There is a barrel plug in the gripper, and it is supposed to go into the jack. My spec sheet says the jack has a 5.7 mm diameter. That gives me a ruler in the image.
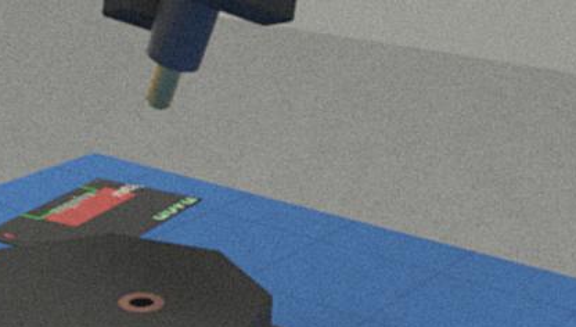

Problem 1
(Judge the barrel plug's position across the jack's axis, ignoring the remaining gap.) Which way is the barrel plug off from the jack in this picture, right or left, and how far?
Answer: Right, 3.2 mm
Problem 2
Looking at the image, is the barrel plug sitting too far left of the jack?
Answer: No
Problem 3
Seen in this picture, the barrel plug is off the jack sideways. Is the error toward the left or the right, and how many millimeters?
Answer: Toward the right, 3.2 mm
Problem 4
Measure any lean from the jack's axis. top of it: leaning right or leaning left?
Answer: right
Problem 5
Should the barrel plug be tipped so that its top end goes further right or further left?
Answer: left
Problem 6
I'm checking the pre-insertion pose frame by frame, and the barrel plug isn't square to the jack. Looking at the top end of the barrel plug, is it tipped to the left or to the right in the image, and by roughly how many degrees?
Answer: To the right, about 17°
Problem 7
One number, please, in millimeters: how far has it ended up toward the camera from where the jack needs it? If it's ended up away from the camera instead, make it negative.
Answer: -1.3 mm
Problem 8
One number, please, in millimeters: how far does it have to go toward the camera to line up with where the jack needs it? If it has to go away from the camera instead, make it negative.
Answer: +1.3 mm
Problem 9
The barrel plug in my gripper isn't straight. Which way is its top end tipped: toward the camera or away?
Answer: Toward the camera.
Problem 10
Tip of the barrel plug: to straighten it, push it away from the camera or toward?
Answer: Toward
